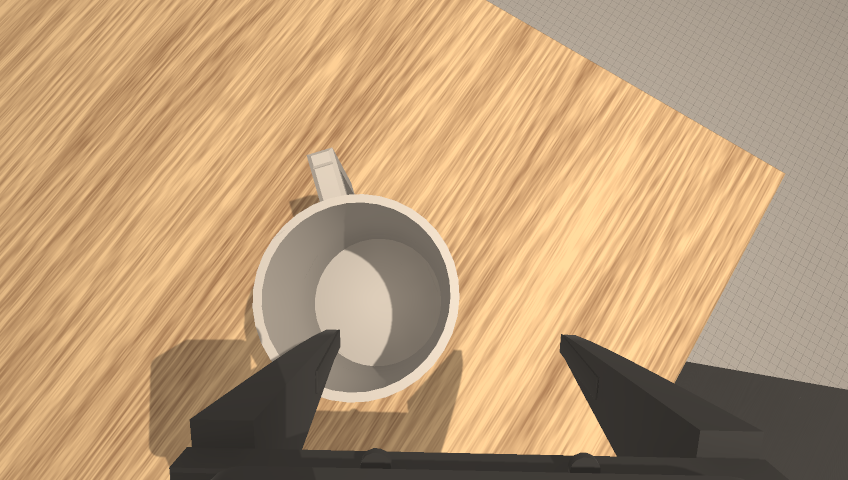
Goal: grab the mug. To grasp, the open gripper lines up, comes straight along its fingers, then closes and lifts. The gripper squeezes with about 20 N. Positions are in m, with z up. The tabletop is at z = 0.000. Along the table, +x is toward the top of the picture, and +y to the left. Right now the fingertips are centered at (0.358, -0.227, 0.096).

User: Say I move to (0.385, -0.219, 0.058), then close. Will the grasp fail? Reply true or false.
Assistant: false
